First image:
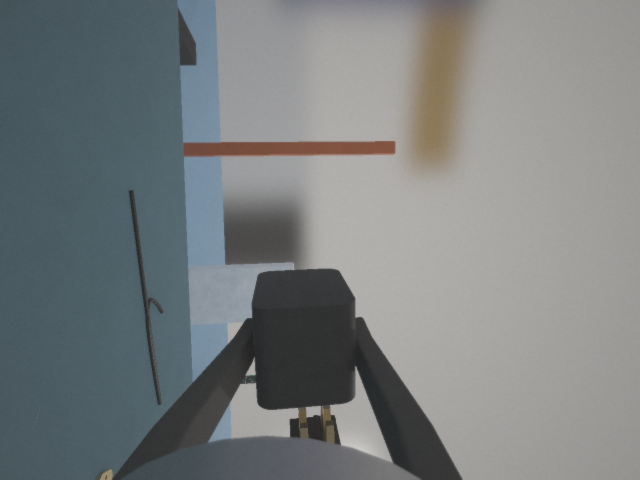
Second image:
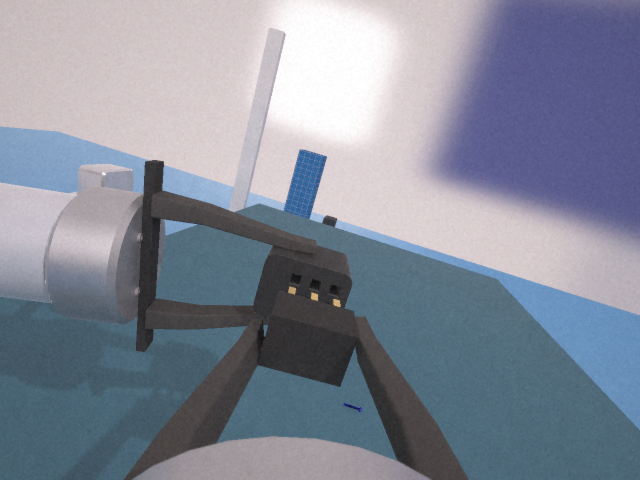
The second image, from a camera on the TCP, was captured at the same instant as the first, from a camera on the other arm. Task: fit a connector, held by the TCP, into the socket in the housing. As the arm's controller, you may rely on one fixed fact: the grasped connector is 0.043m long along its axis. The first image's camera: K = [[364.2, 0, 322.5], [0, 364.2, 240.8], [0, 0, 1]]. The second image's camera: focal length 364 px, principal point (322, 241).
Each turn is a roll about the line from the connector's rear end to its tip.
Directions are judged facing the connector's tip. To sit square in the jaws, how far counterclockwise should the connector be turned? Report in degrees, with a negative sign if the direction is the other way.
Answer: -18

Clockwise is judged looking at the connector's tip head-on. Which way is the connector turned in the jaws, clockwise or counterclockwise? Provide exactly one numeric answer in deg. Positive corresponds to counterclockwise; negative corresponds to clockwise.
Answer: 18

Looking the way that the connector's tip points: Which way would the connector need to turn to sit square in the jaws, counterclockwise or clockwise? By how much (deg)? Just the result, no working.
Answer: 18° counterclockwise
